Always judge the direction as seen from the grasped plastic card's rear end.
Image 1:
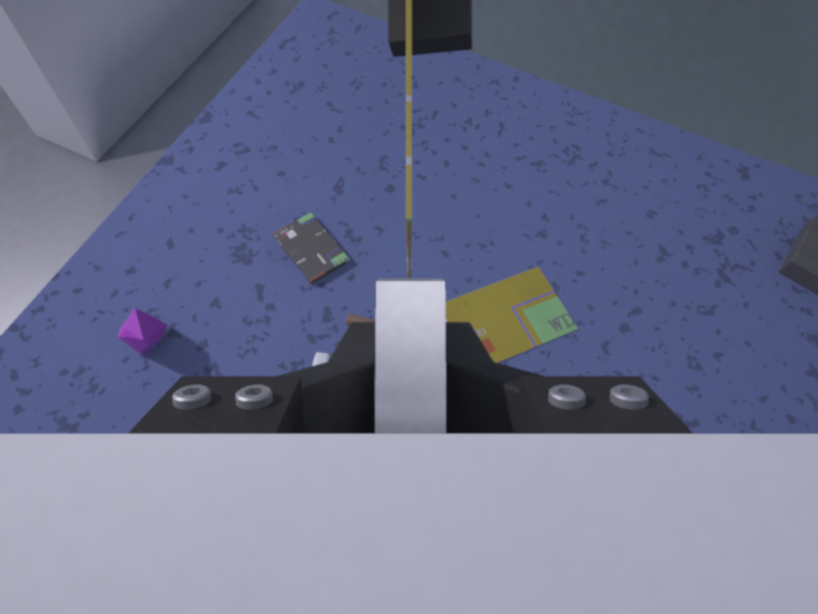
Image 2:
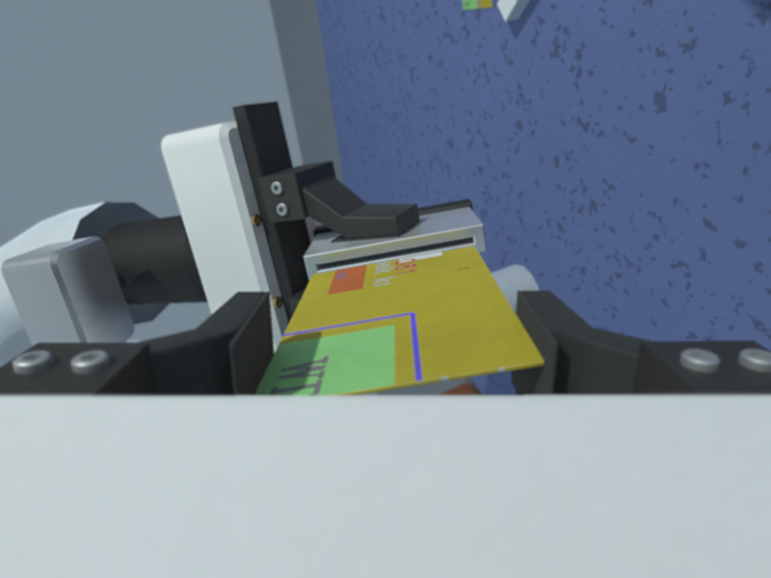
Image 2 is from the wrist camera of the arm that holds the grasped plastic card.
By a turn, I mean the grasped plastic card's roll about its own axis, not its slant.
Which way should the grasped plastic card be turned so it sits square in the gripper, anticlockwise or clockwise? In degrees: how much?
clockwise, 10°
